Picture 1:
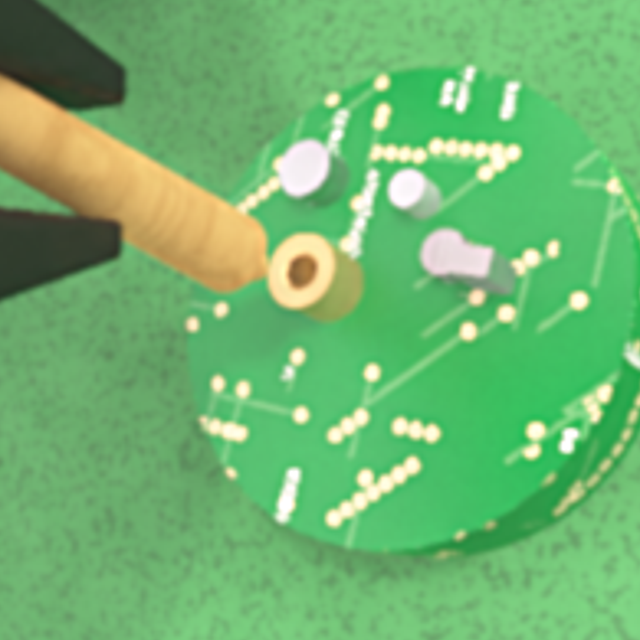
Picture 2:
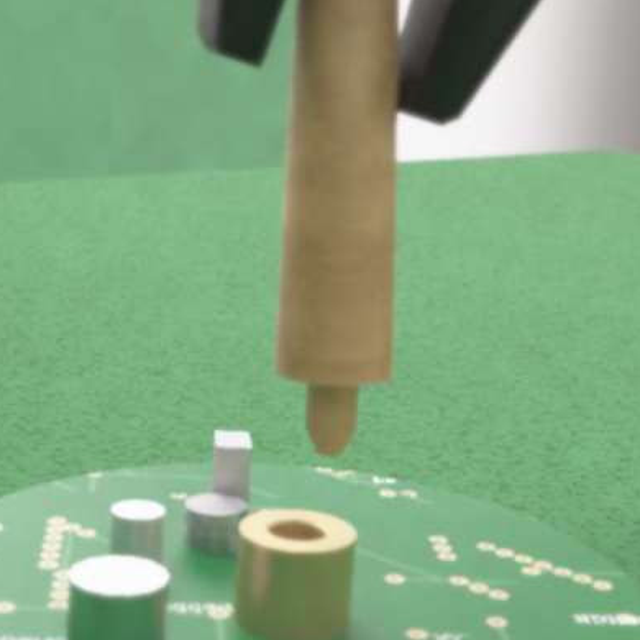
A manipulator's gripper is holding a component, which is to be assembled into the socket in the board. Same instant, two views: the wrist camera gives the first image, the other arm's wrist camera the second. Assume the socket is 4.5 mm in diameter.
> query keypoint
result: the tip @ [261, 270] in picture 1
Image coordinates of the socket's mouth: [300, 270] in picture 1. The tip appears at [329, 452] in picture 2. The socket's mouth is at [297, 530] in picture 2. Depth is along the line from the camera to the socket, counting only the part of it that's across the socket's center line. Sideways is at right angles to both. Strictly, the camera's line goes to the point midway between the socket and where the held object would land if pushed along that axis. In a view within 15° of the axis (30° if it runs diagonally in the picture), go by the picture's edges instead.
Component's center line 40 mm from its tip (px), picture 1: [18, 133]
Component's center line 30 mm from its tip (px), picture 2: [345, 54]
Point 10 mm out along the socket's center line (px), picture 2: [306, 404]
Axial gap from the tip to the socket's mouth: 6.5 mm
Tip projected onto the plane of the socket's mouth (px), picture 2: [323, 533]
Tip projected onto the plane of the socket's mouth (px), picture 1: [292, 285]

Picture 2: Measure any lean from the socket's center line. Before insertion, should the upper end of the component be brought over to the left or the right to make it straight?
right

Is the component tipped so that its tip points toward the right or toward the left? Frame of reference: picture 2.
Its tip points toward the right.

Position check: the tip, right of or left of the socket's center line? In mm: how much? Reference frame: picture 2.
Right, 2.0 mm

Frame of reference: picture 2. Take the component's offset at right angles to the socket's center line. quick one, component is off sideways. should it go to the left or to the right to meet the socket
to the left
